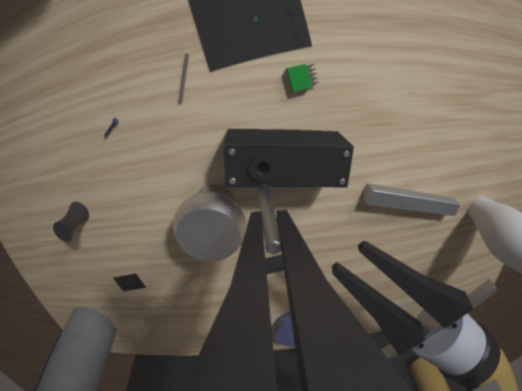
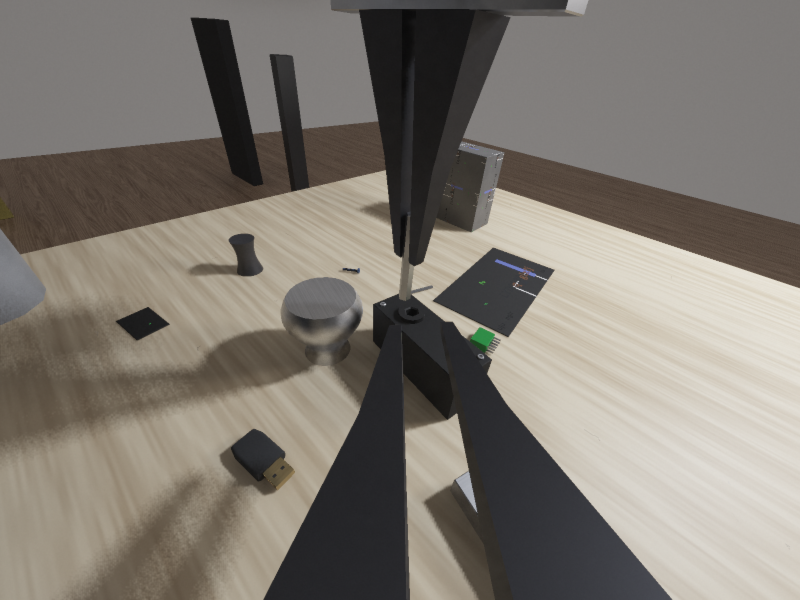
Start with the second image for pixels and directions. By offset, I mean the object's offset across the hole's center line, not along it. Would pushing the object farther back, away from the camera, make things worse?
No

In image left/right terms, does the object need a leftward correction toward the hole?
No
